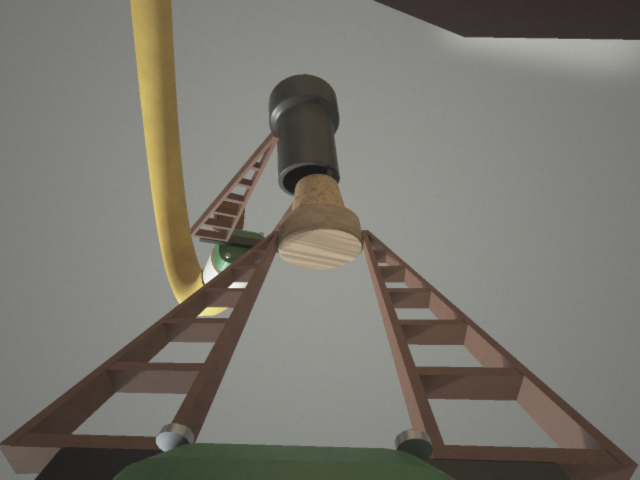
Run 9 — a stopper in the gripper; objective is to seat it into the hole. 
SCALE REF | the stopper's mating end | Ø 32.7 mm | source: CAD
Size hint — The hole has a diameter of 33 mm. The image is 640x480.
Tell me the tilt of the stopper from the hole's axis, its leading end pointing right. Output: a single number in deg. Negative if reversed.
1

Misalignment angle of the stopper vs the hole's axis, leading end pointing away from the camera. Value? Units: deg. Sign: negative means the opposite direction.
8

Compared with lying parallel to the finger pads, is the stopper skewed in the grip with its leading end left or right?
left

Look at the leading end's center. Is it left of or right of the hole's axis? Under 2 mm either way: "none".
right

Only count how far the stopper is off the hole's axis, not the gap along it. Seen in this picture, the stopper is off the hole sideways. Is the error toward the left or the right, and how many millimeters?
Toward the right, 4.4 mm
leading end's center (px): [317, 189]
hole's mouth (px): [309, 181]
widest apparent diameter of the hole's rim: 53 px
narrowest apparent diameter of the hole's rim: 31 px
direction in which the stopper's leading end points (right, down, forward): [-0.05, -0.85, 0.52]
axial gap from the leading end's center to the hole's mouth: 0.52 cm
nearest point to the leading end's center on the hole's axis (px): [309, 189]
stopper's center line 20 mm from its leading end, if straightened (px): [319, 218]
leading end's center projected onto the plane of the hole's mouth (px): [316, 182]
